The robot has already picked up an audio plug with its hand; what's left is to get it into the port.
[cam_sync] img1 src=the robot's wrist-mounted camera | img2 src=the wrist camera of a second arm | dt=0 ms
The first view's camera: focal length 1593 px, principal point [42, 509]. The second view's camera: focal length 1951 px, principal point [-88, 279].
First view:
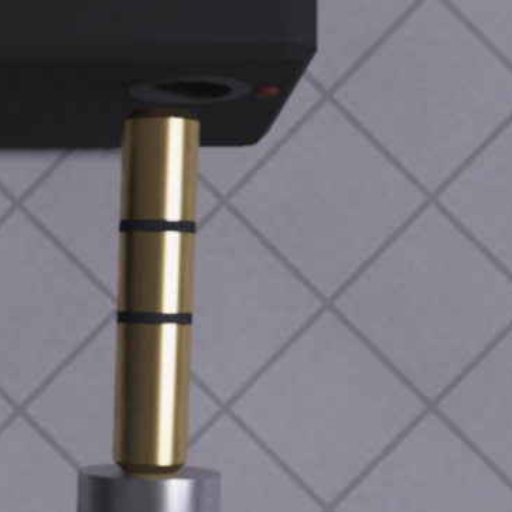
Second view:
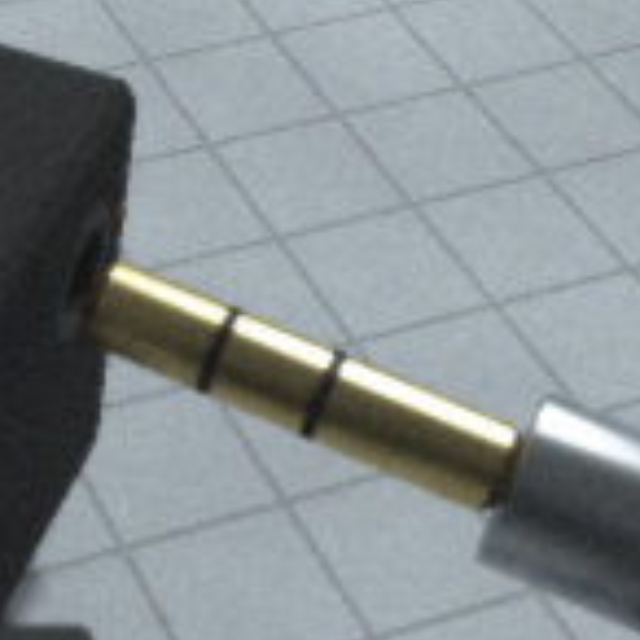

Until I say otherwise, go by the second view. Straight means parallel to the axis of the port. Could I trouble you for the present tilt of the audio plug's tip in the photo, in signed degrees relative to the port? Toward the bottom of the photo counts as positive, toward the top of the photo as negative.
-4.8°
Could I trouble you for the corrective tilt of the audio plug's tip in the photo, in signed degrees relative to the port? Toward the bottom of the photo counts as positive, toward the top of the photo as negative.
+4.8°
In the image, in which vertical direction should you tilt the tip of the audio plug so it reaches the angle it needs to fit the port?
Down
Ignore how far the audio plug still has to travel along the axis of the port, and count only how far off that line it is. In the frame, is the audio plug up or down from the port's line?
It's down from the line in the frame.
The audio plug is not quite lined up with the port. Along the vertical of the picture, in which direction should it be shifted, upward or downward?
Upward
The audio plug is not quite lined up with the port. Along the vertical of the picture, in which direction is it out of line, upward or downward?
Downward
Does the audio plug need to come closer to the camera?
No.
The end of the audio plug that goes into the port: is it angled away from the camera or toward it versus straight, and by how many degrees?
Toward the camera, 2.6°
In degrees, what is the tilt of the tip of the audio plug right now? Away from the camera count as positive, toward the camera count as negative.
-2.6°
